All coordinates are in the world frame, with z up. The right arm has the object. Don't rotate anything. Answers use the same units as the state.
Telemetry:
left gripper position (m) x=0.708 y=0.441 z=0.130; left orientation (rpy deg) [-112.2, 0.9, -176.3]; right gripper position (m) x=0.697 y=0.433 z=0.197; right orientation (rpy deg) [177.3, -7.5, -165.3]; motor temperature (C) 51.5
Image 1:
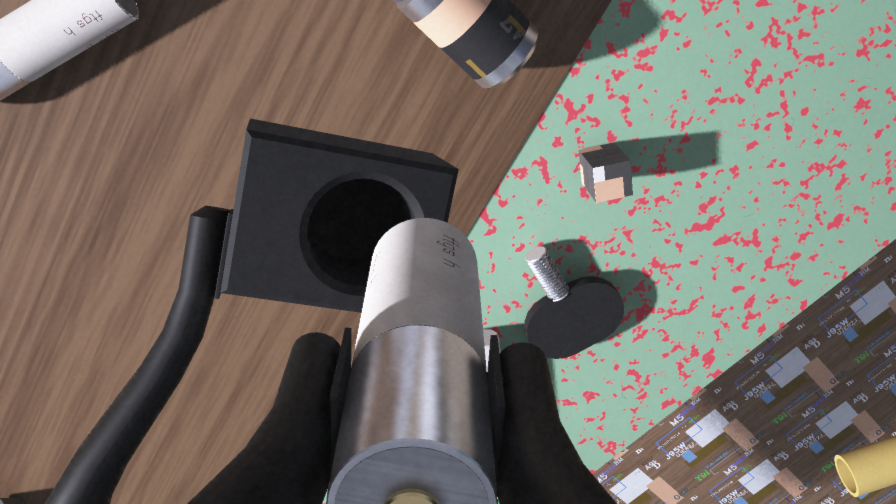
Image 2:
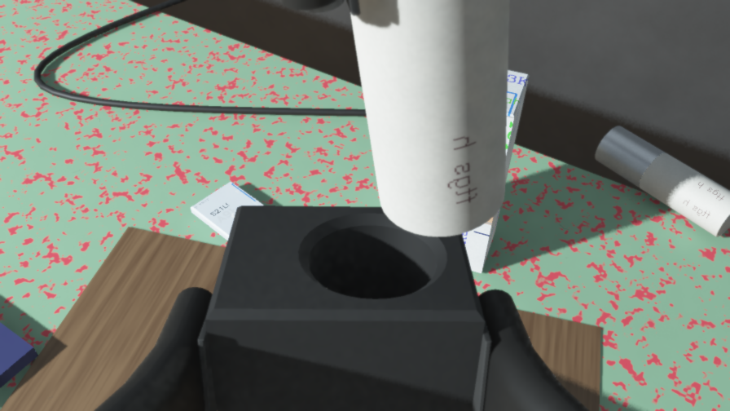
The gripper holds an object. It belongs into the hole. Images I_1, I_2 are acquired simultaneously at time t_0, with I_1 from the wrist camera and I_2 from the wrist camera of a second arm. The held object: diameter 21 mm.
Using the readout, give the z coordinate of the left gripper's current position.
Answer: 0.130 m
